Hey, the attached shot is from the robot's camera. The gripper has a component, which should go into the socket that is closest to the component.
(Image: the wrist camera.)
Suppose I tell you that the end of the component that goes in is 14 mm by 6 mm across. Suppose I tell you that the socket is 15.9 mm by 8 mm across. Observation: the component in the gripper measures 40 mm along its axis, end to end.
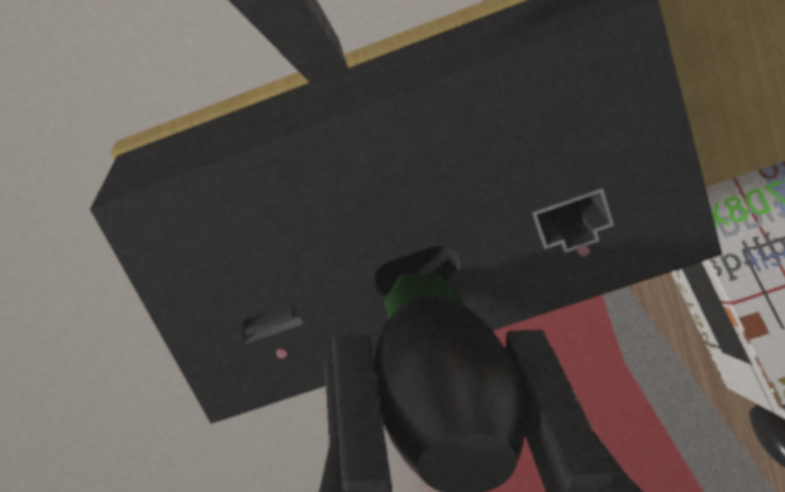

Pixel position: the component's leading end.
(418,281)
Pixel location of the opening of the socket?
(416,272)
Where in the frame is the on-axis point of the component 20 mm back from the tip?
(439,359)
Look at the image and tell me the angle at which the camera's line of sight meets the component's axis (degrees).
37.6
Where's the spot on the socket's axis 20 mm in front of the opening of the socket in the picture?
(437,349)
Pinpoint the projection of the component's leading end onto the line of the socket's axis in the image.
(416,273)
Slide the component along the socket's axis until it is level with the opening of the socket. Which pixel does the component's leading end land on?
(418,280)
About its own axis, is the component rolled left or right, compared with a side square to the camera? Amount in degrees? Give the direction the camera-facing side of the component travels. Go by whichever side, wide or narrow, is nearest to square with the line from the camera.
13.9° right
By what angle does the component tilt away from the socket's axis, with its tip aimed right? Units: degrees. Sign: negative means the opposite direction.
0.0
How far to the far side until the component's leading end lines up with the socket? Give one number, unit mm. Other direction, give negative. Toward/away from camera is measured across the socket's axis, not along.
-1.8
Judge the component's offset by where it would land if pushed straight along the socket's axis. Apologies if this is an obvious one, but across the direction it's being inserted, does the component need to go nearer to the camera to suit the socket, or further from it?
nearer
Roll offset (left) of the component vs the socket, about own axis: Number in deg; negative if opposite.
-20.3
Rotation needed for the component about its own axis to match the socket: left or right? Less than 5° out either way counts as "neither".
left
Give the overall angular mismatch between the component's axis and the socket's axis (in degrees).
0.0
